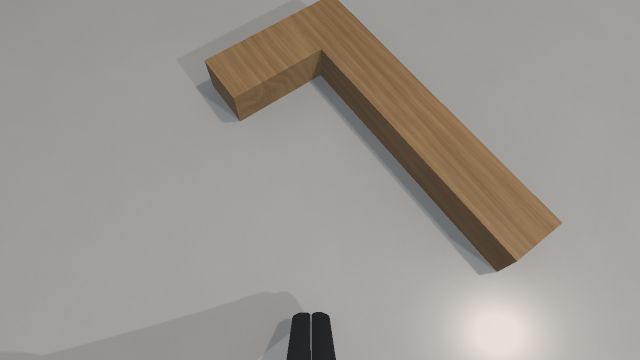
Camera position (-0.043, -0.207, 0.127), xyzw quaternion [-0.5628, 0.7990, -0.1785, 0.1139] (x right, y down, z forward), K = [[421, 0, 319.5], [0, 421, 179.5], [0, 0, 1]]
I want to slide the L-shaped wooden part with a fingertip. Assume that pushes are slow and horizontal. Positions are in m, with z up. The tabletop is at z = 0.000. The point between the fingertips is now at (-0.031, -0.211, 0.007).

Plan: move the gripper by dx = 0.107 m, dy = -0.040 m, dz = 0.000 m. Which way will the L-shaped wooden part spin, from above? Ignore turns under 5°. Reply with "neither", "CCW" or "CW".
CW

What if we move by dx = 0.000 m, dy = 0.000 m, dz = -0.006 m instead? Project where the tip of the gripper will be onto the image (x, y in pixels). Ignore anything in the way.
(311, 322)
